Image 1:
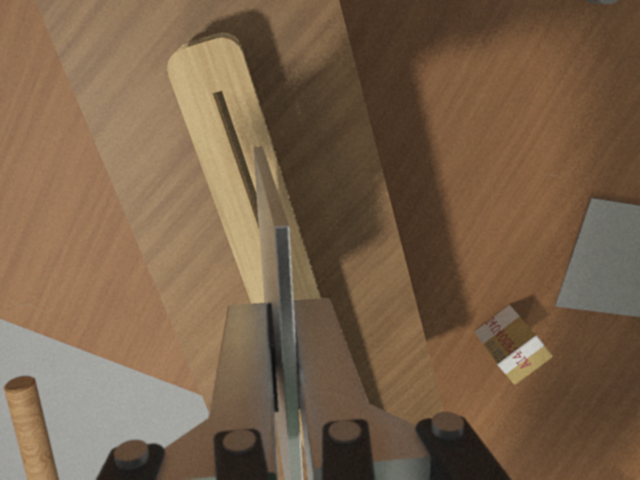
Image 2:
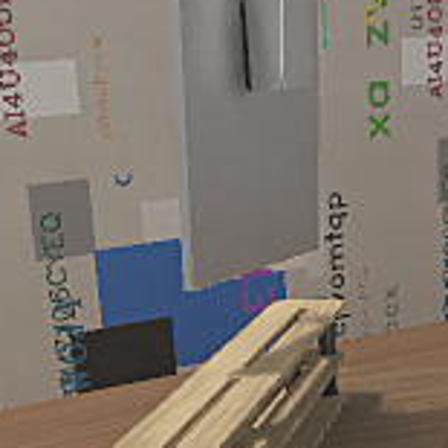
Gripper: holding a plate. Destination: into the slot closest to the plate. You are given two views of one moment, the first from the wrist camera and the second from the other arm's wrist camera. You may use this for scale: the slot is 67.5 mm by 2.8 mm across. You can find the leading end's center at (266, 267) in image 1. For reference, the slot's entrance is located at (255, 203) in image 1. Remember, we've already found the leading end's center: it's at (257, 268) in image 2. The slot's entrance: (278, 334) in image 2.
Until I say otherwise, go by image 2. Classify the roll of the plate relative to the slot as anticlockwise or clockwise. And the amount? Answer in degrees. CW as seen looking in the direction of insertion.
14 degrees clockwise

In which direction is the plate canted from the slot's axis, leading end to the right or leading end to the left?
left

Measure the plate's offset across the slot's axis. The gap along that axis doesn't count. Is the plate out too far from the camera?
No
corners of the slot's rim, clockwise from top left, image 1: (212, 93), (222, 90), (292, 299), (283, 302)
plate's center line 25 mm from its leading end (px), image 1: (273, 305)
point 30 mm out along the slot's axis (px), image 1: (258, 238)
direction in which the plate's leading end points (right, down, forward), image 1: [-0.15, -0.33, 0.93]
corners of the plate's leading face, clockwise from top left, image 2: (184, 291), (310, 248), (319, 249), (194, 291)
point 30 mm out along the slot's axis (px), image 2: (272, 212)
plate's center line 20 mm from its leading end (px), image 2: (255, 181)
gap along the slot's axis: 18.7 mm
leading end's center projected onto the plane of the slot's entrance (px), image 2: (262, 345)
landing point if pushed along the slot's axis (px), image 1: (263, 243)
